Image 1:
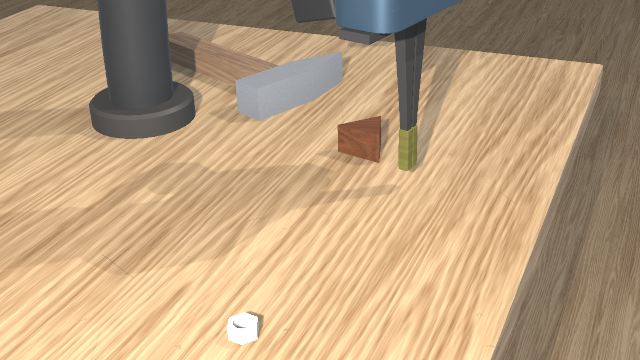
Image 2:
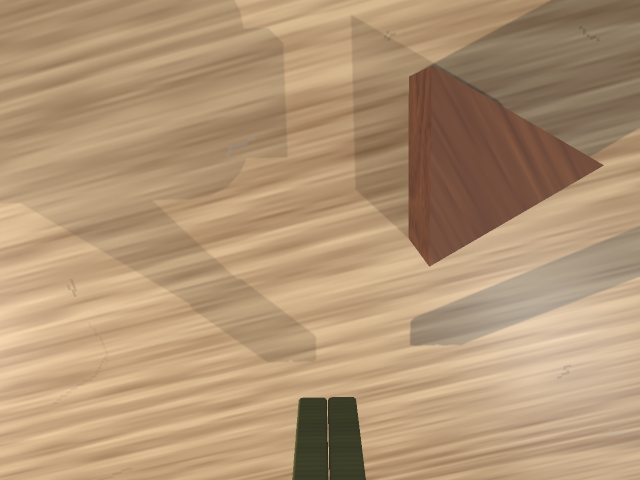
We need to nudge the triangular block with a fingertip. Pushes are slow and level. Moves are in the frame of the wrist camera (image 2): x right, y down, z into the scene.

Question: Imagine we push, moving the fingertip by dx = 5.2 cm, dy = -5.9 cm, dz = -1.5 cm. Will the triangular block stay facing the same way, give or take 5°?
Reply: No
